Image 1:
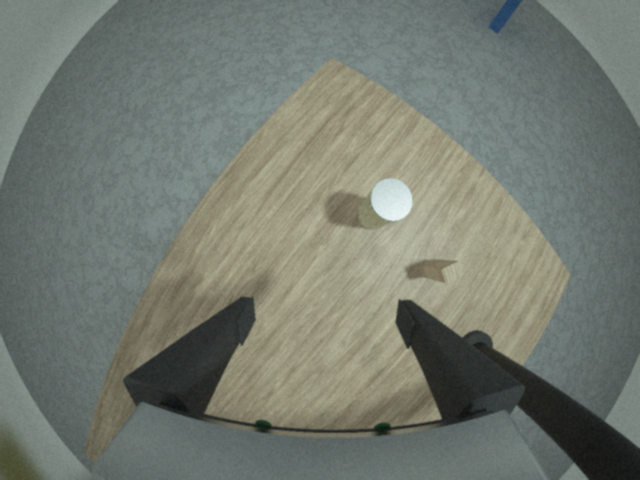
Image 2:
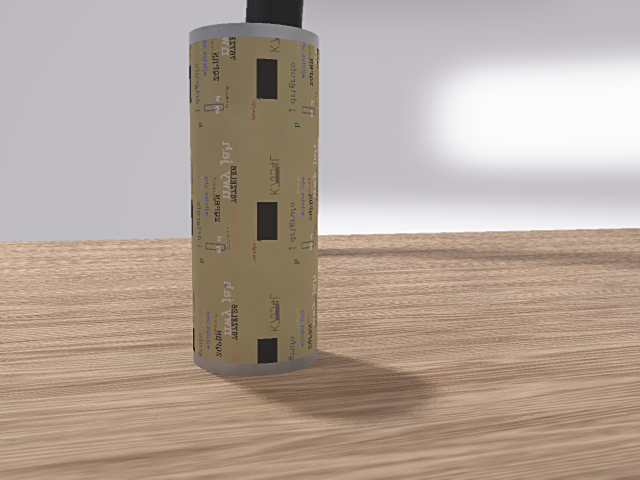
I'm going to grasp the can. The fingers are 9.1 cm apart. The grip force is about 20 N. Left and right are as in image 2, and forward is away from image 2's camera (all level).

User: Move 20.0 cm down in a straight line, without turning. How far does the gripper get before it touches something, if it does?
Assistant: All the way
